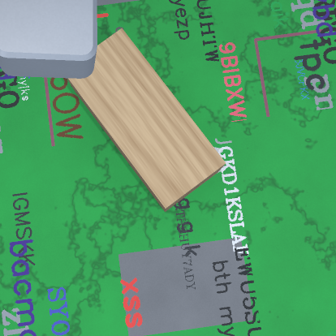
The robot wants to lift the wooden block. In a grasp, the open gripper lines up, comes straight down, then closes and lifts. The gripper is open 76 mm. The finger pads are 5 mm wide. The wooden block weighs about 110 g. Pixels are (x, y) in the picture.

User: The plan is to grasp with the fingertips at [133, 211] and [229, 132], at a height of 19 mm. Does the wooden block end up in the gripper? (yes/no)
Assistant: yes
